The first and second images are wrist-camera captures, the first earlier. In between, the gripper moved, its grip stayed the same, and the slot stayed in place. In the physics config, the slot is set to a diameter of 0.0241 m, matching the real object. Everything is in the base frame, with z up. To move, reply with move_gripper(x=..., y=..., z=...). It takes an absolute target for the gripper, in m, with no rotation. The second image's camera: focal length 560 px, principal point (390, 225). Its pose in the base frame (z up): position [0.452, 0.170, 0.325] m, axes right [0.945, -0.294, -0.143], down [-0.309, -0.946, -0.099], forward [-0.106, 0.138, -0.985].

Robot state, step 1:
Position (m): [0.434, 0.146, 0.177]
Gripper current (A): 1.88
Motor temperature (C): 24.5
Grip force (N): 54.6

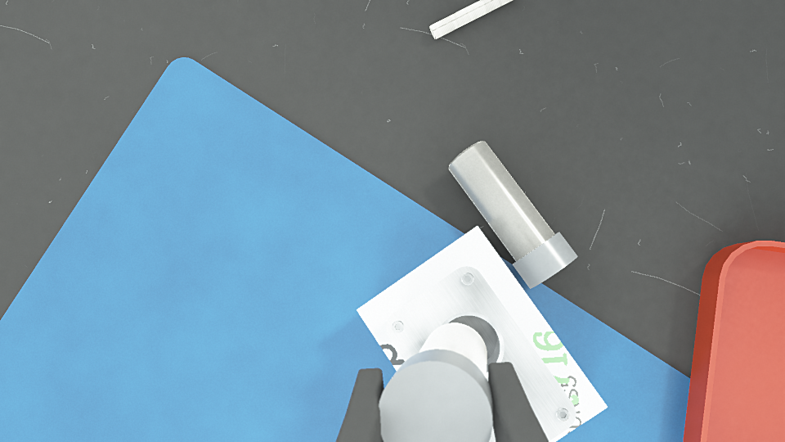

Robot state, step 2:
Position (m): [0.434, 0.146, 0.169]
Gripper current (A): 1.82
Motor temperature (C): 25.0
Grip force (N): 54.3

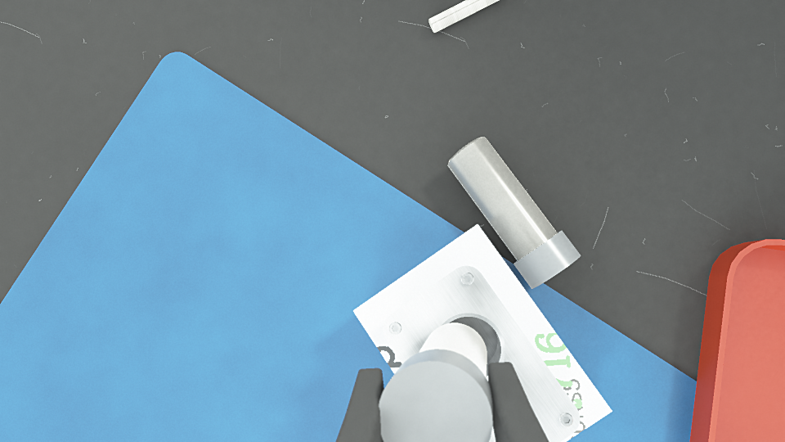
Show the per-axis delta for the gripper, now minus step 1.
[0.000, 0.000, -0.008]
